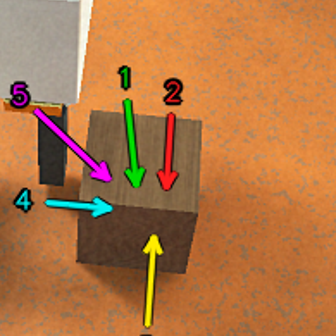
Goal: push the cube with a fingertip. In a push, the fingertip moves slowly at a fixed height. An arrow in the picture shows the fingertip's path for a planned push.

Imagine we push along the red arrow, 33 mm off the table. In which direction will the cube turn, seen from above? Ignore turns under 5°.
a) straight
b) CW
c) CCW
b

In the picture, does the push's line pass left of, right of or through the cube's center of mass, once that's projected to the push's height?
Right of it

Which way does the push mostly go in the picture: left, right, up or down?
down

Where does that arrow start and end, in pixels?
From [171, 115] to [166, 187]
